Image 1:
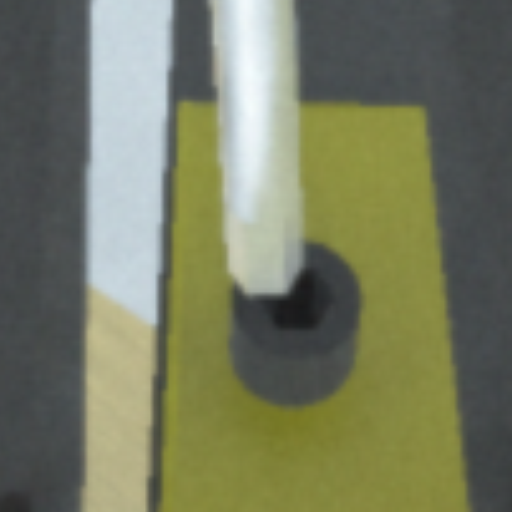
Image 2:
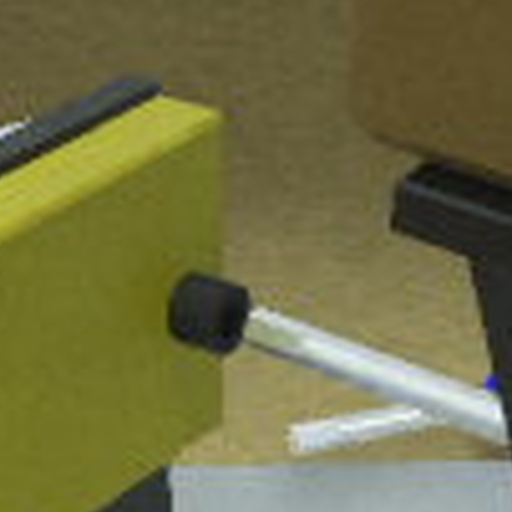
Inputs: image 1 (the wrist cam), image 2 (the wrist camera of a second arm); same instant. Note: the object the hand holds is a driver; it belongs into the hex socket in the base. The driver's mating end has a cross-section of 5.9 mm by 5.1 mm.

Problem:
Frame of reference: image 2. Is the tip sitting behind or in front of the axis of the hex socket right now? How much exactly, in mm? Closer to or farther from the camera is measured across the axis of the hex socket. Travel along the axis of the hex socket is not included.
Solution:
2.9 mm behind
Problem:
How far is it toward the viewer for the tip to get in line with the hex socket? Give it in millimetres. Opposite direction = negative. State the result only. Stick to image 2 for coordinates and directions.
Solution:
2.9
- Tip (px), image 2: [251, 326]
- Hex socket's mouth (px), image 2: [231, 320]
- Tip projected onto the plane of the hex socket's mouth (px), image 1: [265, 281]
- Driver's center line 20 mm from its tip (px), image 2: [367, 370]
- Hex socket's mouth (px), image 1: [296, 297]
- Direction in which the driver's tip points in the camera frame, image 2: [-0.85, -0.40, 0.35]
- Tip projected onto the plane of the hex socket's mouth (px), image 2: [240, 323]
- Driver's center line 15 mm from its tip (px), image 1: [260, 150]
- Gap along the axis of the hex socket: 1.9 mm
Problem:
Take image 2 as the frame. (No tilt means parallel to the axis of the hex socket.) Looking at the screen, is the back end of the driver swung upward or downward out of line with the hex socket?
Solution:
downward
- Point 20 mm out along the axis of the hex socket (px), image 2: [344, 355]
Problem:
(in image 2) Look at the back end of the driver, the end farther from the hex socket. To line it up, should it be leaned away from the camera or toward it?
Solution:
Toward it
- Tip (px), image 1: [265, 269]
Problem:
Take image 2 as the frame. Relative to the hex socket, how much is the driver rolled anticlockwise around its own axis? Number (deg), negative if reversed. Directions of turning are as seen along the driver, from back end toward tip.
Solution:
3
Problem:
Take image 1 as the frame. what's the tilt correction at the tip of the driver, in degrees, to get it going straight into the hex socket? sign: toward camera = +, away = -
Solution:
-5°
